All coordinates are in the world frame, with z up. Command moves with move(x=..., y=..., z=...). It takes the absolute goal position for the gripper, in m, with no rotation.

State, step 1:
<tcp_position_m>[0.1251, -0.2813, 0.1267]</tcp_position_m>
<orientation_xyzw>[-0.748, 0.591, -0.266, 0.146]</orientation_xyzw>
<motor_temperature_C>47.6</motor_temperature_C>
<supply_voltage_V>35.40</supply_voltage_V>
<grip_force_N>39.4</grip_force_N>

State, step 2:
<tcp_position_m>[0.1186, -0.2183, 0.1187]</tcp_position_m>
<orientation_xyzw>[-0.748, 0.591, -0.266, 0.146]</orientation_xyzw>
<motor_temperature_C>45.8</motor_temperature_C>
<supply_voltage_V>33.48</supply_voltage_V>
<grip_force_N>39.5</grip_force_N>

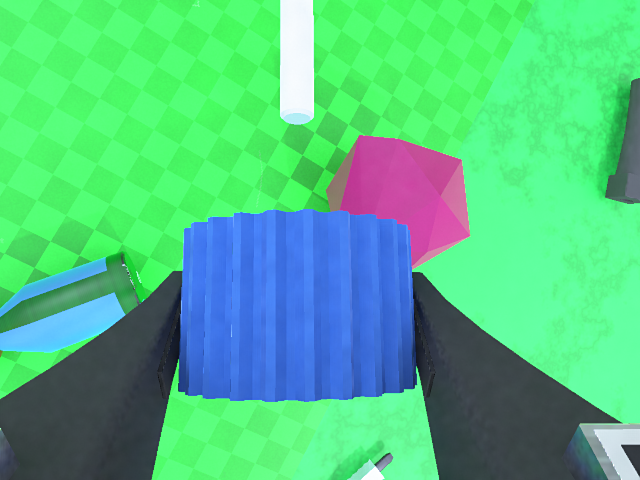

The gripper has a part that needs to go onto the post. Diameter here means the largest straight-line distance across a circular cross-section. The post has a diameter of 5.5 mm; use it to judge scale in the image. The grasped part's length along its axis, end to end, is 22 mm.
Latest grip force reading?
39.5 N

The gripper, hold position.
move(x=0.1186, y=-0.2183, z=0.1187)
